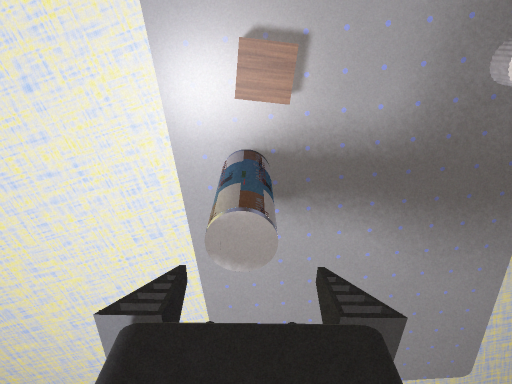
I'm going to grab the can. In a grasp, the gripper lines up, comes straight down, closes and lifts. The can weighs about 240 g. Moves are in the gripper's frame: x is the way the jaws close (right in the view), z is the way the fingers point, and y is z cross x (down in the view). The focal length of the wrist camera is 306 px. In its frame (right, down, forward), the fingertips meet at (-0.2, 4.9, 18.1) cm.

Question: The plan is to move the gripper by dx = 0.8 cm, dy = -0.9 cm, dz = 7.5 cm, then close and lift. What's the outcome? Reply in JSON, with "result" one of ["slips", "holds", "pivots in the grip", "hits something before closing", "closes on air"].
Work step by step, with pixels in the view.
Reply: Open fingertips: (214, 200) and (310, 201)
Their height above the table: 9.9 cm
Way in: a finger hits the can at (209, 230).
Answer: {"result": "hits something before closing"}

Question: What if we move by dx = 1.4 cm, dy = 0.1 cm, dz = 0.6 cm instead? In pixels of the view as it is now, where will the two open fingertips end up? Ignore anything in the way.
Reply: (212, 267) and (337, 268)

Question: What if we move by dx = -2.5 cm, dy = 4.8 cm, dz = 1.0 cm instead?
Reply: (158, 317) and (270, 318)

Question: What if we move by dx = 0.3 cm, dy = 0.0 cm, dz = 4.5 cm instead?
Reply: (203, 231) and (310, 232)

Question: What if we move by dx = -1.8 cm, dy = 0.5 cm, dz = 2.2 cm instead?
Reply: (166, 255) and (283, 257)
